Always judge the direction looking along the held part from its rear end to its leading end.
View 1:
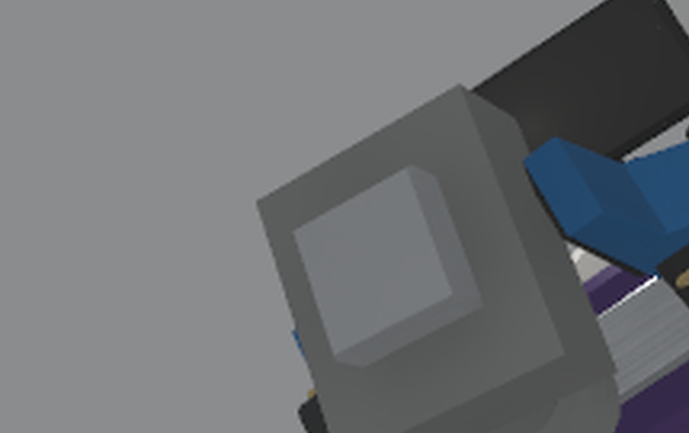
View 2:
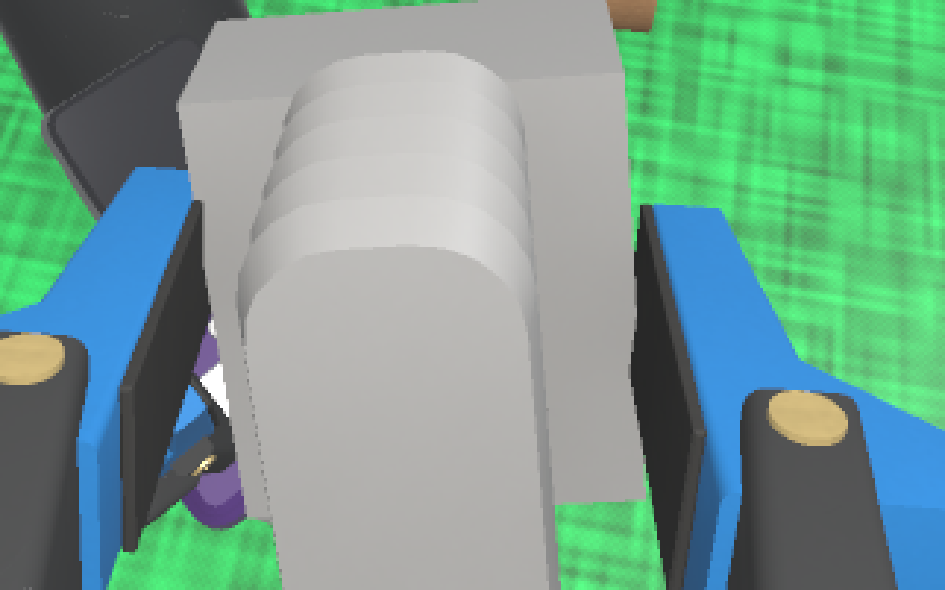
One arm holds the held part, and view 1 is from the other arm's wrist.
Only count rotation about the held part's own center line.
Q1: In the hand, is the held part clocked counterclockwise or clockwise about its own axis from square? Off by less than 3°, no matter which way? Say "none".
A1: Counterclockwise
